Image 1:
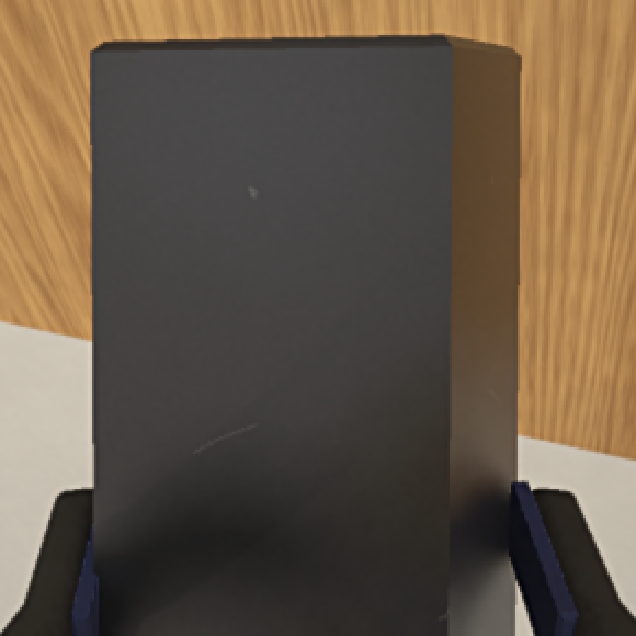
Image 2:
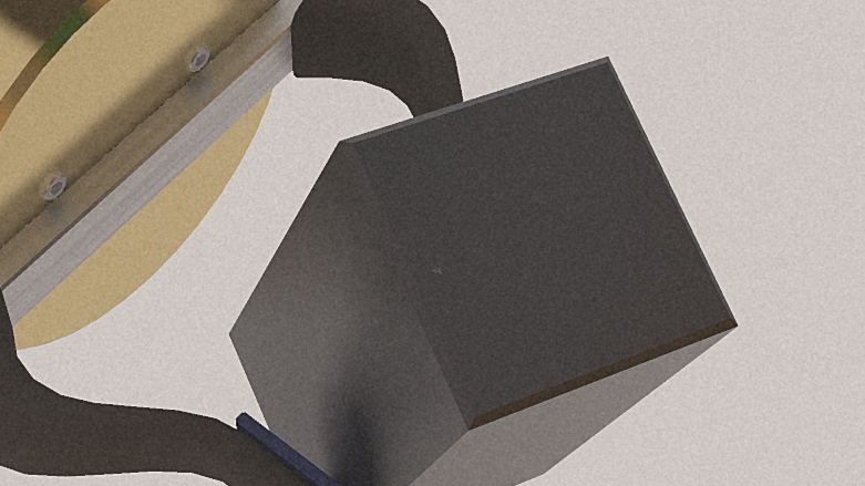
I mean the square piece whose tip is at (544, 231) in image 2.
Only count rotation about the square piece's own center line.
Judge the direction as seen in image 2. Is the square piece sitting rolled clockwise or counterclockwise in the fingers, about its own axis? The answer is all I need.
clockwise

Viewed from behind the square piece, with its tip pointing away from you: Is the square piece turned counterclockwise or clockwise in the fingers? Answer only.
counterclockwise

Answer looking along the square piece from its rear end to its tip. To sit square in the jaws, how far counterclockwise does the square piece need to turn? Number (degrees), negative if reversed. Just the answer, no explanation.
-25
